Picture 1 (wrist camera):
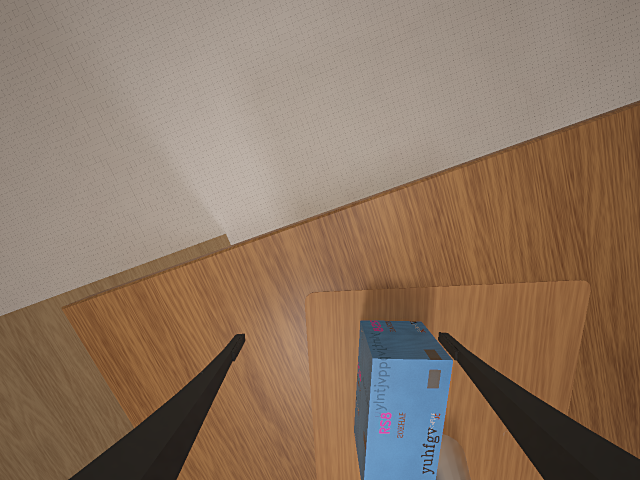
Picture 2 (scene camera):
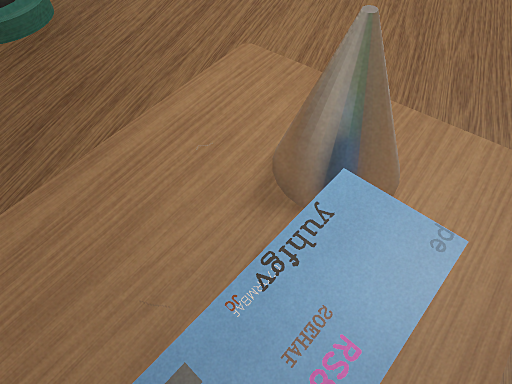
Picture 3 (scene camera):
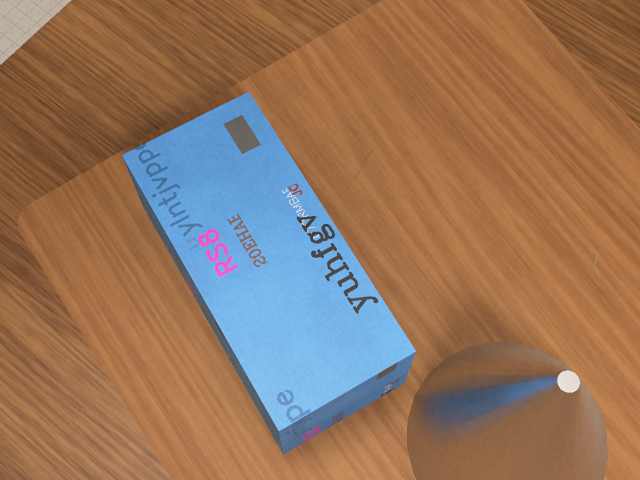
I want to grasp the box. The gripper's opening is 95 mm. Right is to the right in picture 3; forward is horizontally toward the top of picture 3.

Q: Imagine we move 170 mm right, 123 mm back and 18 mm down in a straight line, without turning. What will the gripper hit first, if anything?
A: Nothing
